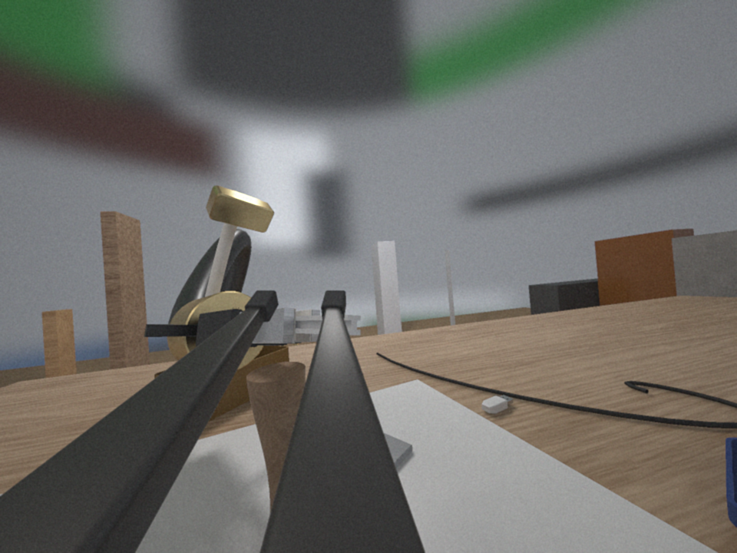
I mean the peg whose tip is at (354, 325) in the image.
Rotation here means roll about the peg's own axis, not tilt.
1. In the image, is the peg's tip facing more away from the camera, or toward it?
Toward
